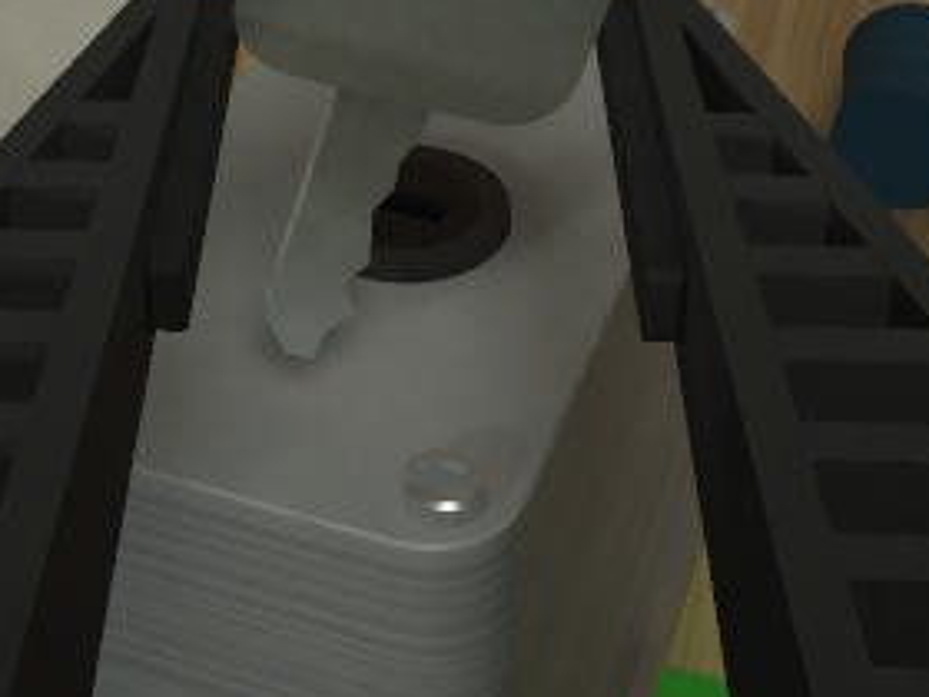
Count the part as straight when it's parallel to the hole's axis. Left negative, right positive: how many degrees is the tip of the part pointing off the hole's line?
-16°
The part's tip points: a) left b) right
a
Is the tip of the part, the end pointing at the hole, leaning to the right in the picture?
No
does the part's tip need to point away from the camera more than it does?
no
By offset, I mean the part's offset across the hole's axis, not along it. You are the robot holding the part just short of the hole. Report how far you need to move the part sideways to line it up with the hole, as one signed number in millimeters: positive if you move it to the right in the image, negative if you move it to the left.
+9 mm
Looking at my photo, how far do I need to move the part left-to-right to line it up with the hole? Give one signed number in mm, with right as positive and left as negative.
+9 mm
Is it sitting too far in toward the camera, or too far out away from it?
Too far in toward the camera
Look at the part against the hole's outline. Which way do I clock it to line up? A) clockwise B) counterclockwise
A
